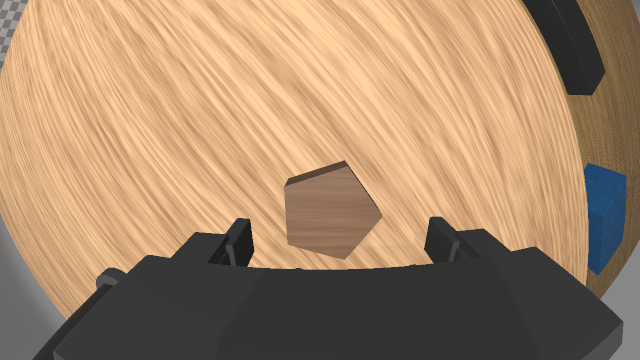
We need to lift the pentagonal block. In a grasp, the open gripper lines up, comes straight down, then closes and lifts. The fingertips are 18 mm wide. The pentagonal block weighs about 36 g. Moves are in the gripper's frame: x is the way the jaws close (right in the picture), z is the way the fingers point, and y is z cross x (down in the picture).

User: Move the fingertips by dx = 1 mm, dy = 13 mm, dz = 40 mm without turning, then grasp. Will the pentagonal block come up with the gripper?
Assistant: Yes
